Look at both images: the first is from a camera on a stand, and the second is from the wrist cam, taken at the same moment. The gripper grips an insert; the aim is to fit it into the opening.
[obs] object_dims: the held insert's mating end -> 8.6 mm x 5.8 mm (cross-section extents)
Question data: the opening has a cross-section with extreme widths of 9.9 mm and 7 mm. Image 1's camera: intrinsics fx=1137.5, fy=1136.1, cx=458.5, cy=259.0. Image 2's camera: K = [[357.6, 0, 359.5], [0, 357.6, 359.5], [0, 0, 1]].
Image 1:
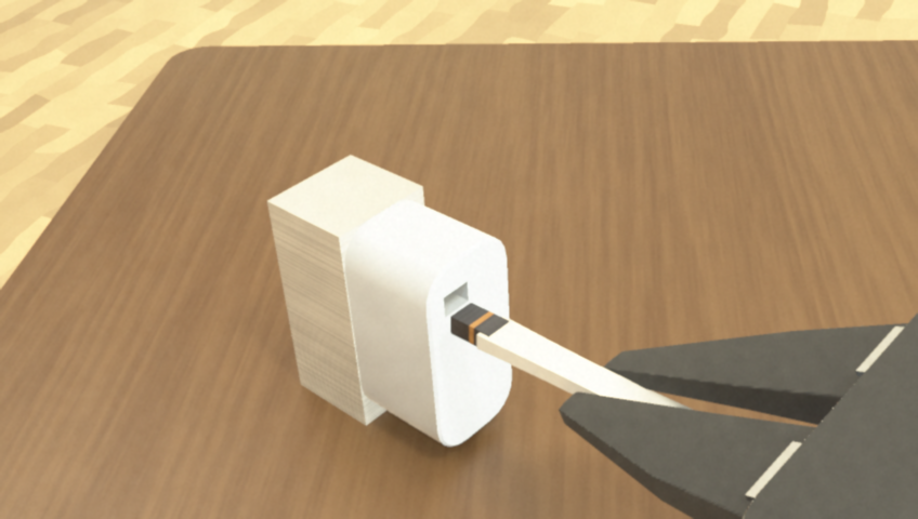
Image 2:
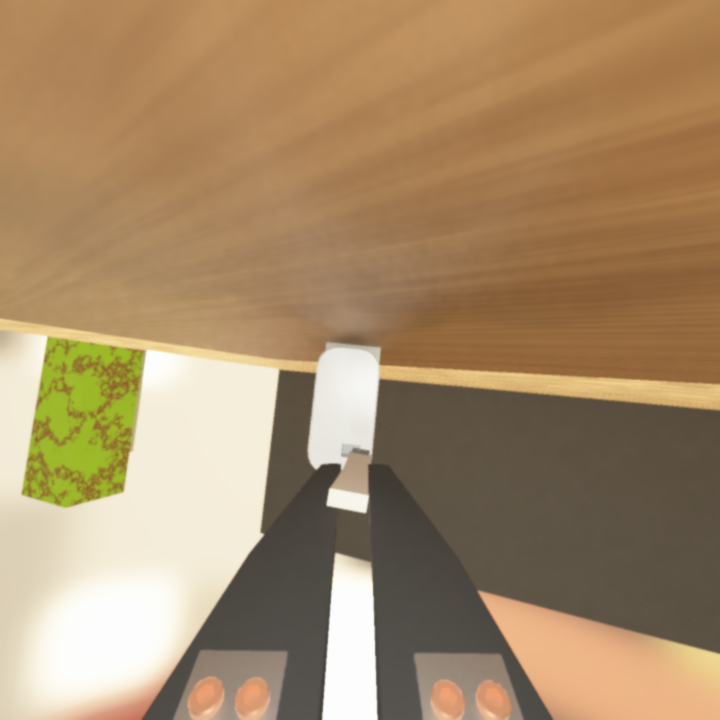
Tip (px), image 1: (460, 317)
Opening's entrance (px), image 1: (456, 299)
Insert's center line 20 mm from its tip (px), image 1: (518, 346)
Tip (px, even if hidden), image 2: (360, 454)
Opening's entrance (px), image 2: (350, 451)
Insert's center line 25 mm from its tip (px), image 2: (358, 463)
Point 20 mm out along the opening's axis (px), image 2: (349, 459)
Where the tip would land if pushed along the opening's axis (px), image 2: (360, 452)
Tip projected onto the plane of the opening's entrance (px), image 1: (443, 308)
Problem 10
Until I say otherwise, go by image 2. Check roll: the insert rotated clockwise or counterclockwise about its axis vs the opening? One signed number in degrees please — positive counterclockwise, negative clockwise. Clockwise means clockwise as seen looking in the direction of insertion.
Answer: -3.9
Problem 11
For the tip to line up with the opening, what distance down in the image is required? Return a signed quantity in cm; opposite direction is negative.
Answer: -0.05
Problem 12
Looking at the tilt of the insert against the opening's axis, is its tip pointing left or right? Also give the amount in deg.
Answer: 2.0 degrees right
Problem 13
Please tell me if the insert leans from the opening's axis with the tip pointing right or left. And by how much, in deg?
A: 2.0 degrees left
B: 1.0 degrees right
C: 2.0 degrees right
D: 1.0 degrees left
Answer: C
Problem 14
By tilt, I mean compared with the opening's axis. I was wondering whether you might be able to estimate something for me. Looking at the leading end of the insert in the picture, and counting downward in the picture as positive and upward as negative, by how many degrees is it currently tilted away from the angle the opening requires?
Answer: +1.5°
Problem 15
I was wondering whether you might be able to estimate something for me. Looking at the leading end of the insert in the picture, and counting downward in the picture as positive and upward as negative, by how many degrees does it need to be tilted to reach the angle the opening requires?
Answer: -1.5°
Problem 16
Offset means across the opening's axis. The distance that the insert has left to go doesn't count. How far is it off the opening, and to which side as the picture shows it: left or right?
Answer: 5.2 mm to the right
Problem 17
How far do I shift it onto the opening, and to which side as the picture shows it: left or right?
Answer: 5.2 mm to the left
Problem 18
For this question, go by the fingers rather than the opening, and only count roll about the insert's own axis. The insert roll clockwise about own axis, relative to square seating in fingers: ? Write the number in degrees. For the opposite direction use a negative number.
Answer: +8.5
